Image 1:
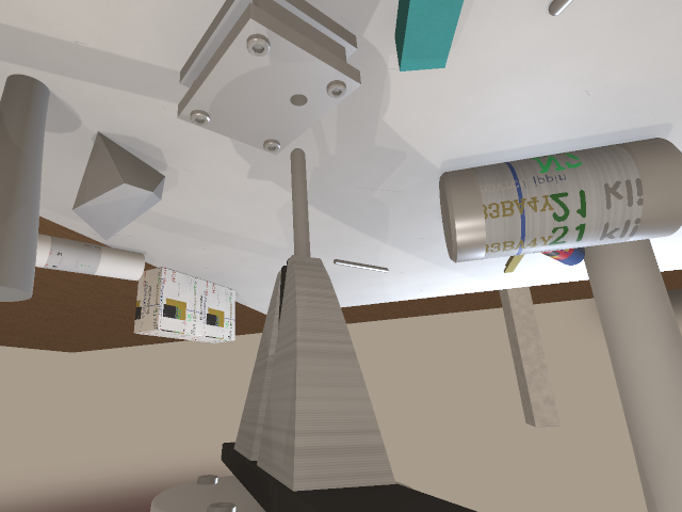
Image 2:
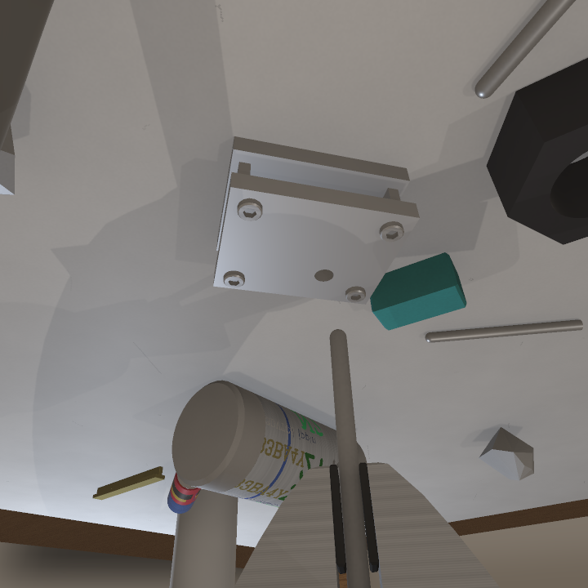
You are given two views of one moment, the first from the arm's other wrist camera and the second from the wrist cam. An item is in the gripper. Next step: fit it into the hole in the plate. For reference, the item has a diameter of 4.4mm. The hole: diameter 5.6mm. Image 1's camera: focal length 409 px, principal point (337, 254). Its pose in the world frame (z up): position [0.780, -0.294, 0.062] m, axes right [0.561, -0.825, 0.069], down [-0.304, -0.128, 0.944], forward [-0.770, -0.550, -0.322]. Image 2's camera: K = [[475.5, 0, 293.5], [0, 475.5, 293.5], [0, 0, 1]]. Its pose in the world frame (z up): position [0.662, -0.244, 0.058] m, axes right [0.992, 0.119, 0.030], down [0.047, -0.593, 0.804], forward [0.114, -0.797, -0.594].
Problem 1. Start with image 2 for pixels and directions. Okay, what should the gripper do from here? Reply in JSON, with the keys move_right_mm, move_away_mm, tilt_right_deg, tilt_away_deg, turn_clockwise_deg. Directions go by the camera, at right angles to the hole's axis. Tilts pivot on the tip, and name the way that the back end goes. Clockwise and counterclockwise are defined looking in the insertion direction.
{"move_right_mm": -2.3, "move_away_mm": 1.8, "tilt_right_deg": 1, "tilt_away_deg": 0, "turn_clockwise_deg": 0}
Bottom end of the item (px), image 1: (297, 149)
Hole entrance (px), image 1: (298, 100)
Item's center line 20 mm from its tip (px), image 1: (300, 210)
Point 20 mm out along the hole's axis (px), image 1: (301, 153)
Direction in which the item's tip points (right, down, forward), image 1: [-0.07, -0.95, 0.31]
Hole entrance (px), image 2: (324, 275)
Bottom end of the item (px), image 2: (337, 330)
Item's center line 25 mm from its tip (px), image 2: (345, 422)
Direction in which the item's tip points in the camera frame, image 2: [-0.02, -0.81, 0.59]
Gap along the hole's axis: 20.2 mm
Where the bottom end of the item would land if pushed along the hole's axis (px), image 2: (331, 271)
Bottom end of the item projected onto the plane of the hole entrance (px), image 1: (295, 94)
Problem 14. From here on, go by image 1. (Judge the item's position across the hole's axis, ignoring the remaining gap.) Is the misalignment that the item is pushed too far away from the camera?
No
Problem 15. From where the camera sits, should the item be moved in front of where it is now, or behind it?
behind
